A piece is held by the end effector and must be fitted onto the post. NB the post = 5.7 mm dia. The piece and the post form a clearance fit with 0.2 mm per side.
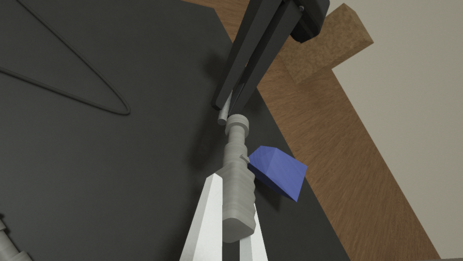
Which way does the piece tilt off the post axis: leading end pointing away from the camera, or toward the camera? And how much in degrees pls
Away, 8°
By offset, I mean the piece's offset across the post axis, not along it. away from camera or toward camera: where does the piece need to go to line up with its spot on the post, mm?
away from camera, 6.6 mm
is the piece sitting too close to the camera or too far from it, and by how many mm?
too close to the camera, 6.6 mm
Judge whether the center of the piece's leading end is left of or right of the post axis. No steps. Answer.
Right
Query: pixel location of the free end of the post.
(221, 122)
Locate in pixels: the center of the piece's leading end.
(237, 123)
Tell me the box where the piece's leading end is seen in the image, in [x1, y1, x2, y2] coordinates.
[226, 113, 248, 132]
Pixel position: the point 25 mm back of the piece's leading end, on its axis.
(235, 152)
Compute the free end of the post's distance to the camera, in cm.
15.2 cm
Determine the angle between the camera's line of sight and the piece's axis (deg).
36°
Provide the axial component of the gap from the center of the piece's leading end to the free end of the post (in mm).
5.5 mm
